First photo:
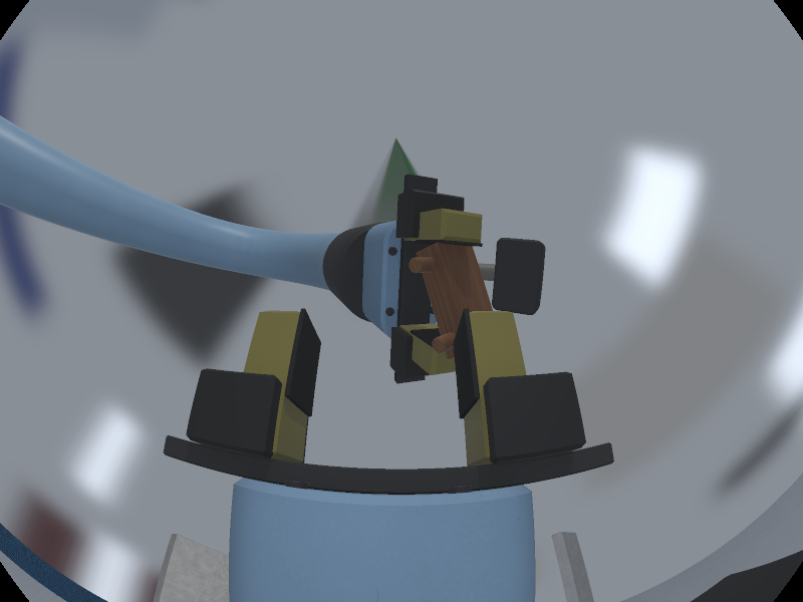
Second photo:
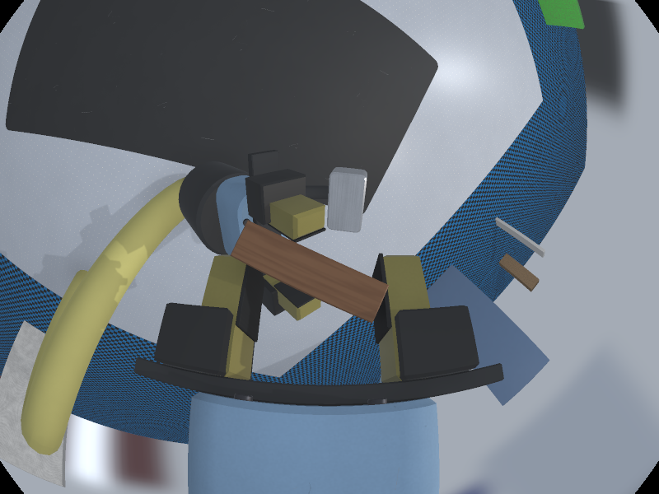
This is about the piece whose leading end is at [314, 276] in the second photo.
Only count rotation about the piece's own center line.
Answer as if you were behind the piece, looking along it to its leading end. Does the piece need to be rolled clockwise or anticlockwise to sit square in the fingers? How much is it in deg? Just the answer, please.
24.7° anticlockwise
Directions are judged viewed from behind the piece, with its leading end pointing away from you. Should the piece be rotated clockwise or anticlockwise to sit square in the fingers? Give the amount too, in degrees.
24.7° anticlockwise
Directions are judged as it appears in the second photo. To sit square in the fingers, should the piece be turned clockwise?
no
